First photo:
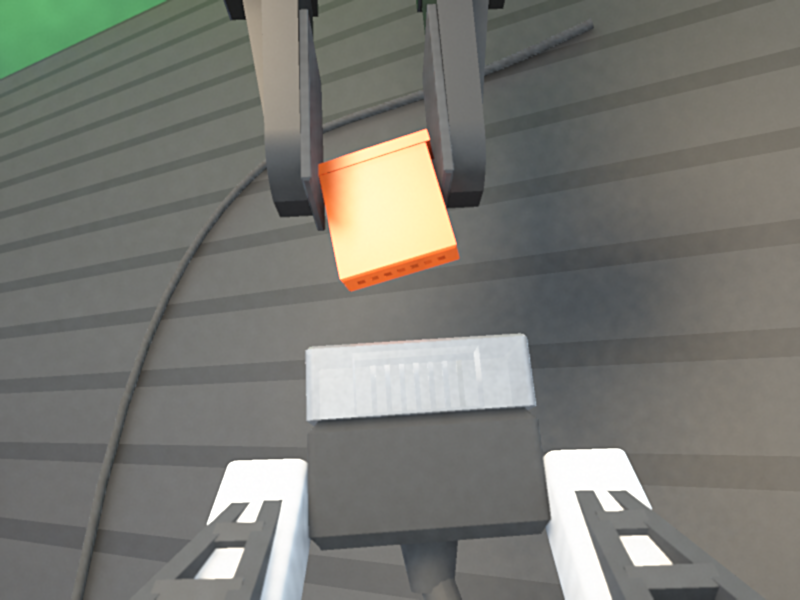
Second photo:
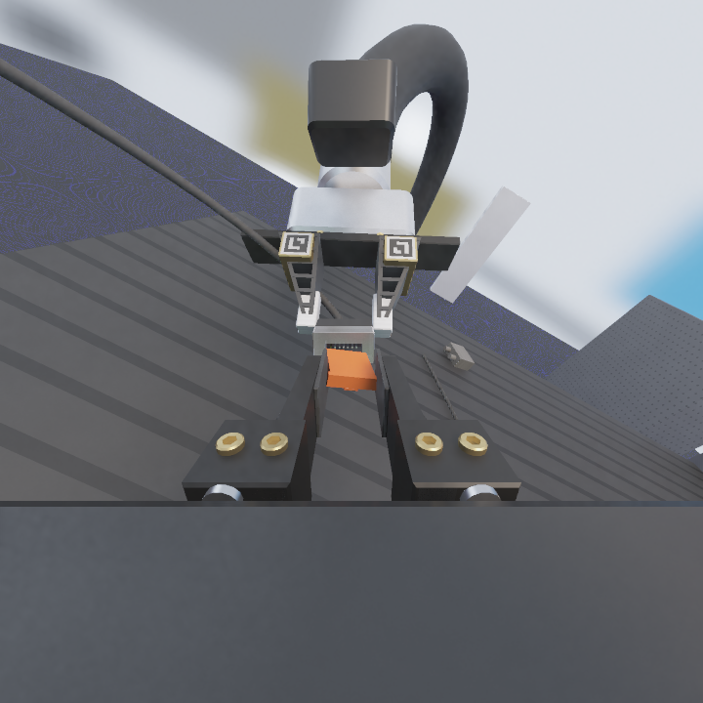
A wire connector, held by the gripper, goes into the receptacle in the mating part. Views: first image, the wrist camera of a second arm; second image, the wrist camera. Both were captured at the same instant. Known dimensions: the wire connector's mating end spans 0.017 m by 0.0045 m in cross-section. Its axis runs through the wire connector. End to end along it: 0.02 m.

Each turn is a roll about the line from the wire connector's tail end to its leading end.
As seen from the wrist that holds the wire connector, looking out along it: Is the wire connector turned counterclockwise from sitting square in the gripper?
no
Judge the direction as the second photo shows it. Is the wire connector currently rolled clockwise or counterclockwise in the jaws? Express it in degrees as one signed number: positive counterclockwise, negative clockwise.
-12
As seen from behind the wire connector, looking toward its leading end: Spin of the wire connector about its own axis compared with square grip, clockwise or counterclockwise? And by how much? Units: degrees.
12 degrees clockwise
